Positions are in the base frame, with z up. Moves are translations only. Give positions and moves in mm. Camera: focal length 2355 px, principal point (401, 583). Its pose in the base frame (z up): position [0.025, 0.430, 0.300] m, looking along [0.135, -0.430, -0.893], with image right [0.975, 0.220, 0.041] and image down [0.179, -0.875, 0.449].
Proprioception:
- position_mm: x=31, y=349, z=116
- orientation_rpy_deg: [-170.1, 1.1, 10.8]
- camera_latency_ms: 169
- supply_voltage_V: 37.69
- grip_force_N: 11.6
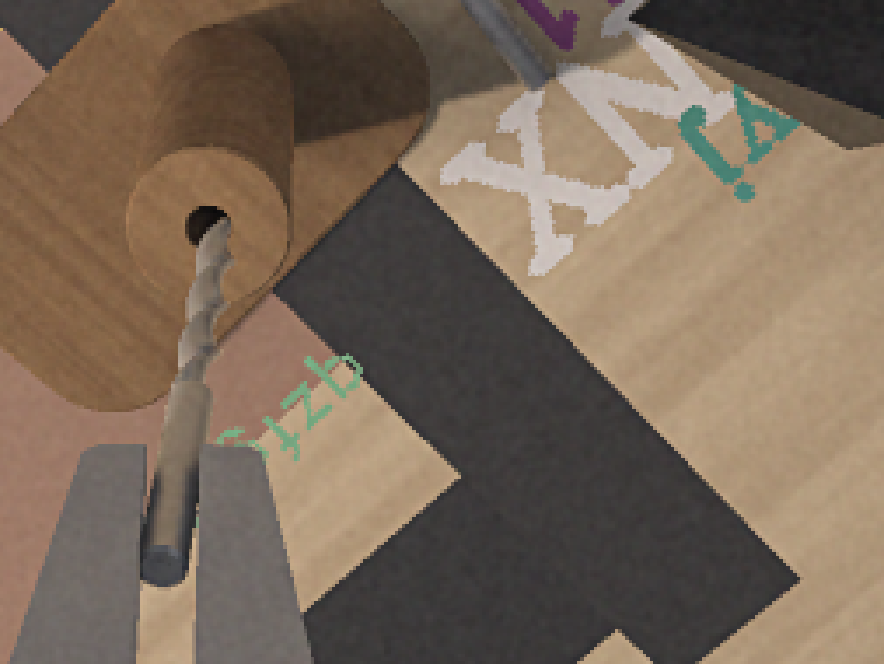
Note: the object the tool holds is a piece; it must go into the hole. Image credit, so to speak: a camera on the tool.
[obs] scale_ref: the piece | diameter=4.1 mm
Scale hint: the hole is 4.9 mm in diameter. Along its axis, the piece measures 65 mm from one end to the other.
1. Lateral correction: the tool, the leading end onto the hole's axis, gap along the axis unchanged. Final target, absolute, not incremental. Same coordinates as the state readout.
x=30, y=346, z=116

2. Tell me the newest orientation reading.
[-170.1, 1.1, 10.8]
